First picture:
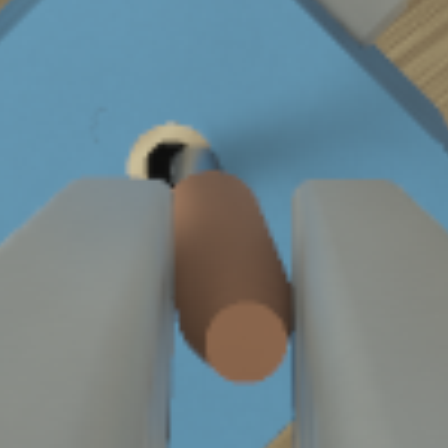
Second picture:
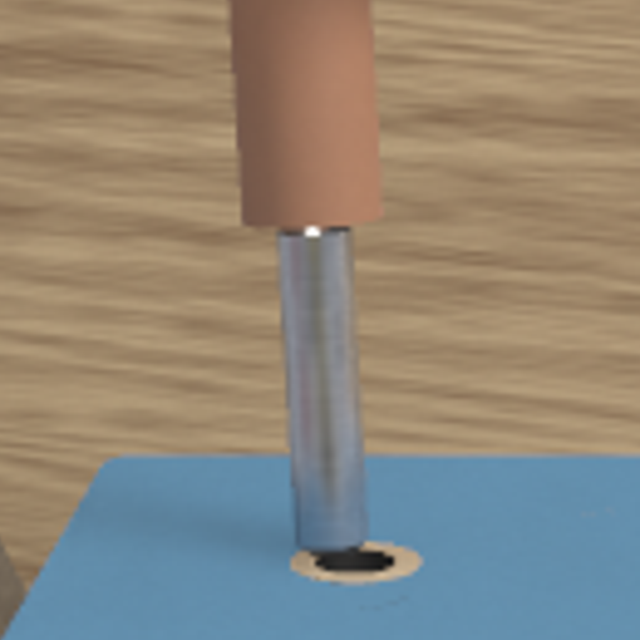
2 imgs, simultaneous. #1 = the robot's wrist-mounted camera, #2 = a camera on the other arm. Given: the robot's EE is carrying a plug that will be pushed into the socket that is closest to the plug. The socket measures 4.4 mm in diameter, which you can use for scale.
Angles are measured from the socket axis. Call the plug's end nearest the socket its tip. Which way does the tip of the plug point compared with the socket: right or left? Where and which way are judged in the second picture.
Right

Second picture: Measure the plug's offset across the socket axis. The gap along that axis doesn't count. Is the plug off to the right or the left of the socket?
It's off to the left.

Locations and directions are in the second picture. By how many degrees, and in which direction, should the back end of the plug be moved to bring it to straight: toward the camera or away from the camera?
2°, toward the camera

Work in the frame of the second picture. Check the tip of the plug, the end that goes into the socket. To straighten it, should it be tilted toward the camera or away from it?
Away from it

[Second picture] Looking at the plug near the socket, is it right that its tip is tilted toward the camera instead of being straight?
Yes

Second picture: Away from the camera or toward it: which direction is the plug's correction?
Toward the camera.
